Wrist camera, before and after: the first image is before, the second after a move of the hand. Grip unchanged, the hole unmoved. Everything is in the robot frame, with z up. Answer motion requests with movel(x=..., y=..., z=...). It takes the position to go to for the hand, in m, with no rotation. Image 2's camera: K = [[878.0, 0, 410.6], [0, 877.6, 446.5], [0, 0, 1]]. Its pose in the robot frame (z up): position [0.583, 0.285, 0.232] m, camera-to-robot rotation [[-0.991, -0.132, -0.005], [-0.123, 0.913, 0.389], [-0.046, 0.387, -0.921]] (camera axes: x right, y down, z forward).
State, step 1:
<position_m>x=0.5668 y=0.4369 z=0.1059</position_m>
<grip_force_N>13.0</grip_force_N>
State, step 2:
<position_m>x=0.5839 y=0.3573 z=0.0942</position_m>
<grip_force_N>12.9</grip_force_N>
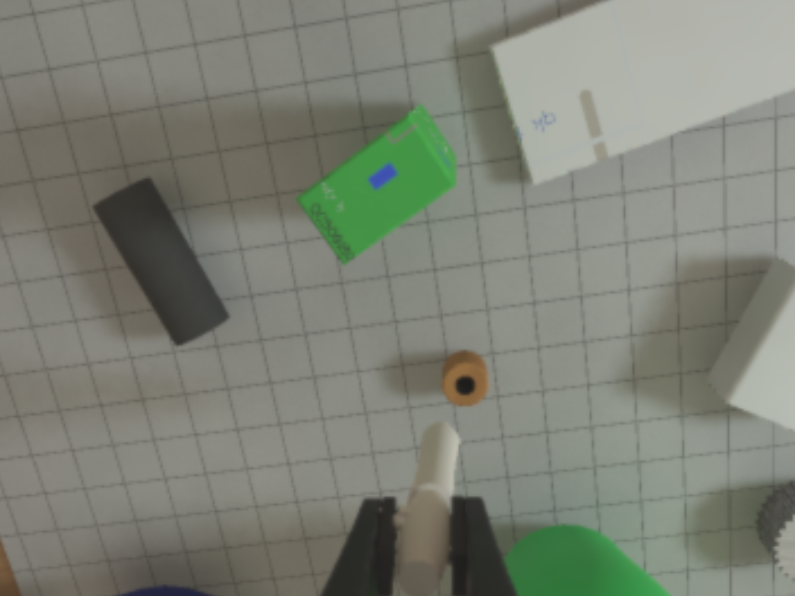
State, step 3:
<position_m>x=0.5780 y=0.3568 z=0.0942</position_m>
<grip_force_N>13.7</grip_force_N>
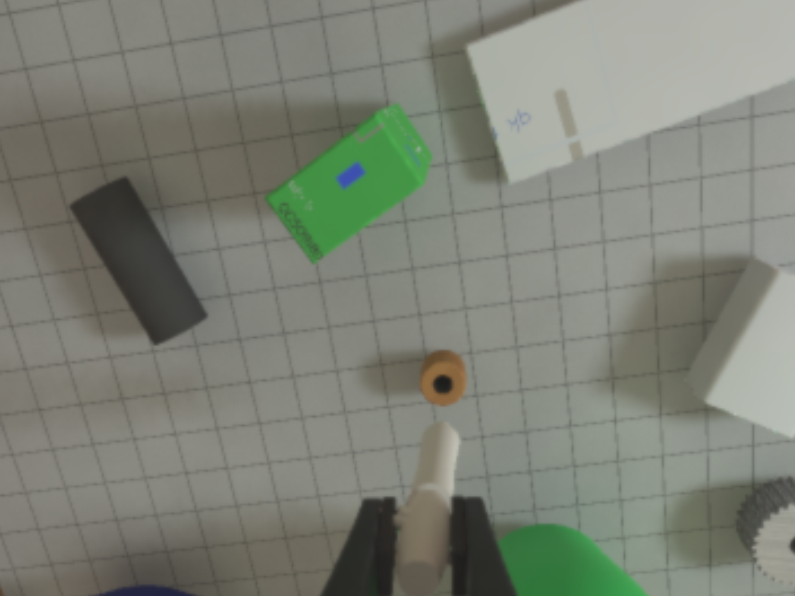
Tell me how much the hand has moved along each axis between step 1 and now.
x=0.0112 y=-0.0801 z=-0.0117
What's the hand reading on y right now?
0.3568
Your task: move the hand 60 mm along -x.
movel(x=0.5180, y=0.3568, z=0.0942)
